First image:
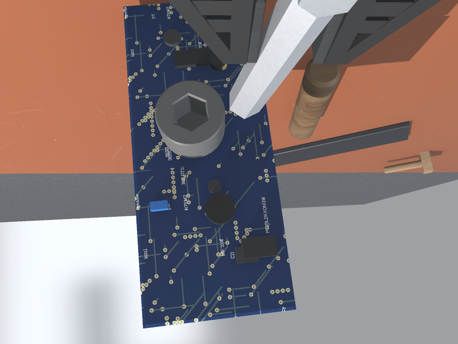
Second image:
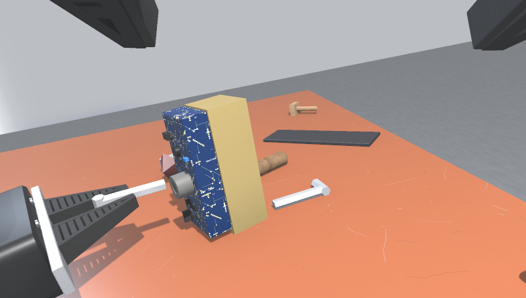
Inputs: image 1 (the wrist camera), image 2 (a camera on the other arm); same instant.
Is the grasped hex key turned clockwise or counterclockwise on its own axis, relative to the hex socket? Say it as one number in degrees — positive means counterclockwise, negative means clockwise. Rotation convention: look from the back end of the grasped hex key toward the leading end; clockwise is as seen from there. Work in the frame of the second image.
-7

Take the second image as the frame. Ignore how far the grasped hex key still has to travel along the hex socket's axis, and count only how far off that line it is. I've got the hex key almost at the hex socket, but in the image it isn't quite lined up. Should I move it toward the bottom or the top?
bottom

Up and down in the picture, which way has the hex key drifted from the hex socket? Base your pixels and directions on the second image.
Up

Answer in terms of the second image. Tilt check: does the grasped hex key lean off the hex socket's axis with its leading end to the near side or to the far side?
Near side

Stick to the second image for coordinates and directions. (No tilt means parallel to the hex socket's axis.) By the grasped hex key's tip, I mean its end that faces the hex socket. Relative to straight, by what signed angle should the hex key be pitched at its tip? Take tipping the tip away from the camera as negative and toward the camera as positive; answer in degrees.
-10°

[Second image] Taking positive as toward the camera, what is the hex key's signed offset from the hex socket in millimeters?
-13 mm

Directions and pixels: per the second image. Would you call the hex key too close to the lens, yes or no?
No

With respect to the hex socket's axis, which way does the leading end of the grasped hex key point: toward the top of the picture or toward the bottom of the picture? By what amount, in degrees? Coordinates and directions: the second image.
Down, 6°

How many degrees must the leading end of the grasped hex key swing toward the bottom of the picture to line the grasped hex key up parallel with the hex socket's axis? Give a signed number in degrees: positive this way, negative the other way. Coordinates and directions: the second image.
-6
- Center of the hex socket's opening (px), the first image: [189, 111]
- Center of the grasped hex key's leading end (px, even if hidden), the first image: [243, 103]
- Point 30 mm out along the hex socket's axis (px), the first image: [177, 47]
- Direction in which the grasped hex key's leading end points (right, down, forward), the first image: [-0.22, 0.23, 0.95]
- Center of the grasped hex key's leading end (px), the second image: [165, 184]
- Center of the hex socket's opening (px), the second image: [174, 187]
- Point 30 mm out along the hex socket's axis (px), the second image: [133, 204]
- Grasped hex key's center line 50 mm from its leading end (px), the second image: [94, 204]
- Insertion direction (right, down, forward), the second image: [0.82, -0.32, 0.49]
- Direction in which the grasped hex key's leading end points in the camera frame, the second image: [0.91, -0.25, 0.33]
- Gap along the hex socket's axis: 2 mm
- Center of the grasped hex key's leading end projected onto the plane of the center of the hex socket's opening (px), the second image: [167, 183]
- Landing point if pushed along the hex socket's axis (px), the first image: [243, 106]

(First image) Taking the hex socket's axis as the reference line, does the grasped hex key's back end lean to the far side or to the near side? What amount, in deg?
0°
